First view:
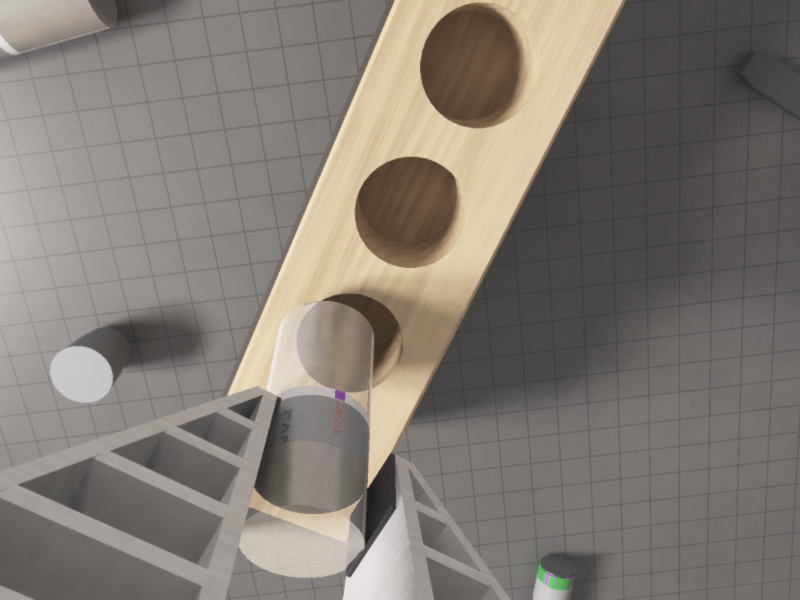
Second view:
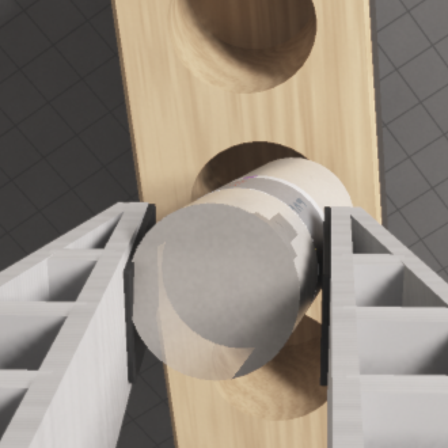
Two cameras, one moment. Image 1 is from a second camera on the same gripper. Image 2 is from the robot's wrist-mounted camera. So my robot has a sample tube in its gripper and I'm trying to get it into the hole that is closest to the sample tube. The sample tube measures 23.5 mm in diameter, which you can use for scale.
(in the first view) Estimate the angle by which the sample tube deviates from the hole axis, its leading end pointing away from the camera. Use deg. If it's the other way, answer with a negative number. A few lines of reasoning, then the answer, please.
Leading end at [326, 335]
50 mm back along its center line: [305, 505]
If it were straight, that would be at [306, 432]
The difference has a component of 81.3 px away from the camera
At about 4.66 px/mm, that's 81.3 / 4.66 = 17.4 mm
Its back end leans asin(17.4 / 50) = 20° that way, so its leading end points toward the camera
=> -20
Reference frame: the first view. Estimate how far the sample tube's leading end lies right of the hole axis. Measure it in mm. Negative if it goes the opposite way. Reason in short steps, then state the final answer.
Leading end at [326, 335], hole at [349, 344]
Gap along the axis ≈ 3.9 mm
Pushed straight in, it lands at [328, 329]
Its miss has a component of 23.9 px left
Scale that way ≈ 3.96 px/mm
Offset = 23.9 / 3.96 = 6.0 mm
=> -6.0
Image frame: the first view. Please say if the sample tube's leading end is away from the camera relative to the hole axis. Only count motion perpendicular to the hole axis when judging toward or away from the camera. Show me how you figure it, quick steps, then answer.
The first view: leading end at [326, 335], hole at [349, 344]
The second view: leading end at [294, 218], hole at [260, 205]
Let g be the gap along the axis, d the offset away from the first view's camera, and s the offset to the right in the first view
s ≈ -6.0 mm
In the first view it looks -1.5 mm out along the axis: 0.37 g + 0.93 d + 0.04 s = -1.5
In the second view it looks 1.6 mm out along the axis: 0.47 g - 0.79 d + 0.4 s = 1.6
Solving: g = 3.7 mm, d = -2.8 mm
=> No
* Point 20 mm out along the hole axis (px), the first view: [345, 376]
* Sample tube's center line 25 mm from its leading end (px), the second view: [266, 243]
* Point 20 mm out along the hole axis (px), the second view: [252, 258]
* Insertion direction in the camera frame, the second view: [-0.02, -0.31, 0.95]
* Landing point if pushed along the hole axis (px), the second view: [294, 209]
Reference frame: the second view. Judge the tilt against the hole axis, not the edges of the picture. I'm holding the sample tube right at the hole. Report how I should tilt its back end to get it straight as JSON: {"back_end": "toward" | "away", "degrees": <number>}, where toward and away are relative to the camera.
{"back_end": "away", "degrees": 18}
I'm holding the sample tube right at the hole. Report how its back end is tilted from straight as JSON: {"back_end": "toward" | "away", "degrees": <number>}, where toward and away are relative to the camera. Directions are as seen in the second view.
{"back_end": "toward", "degrees": 18}
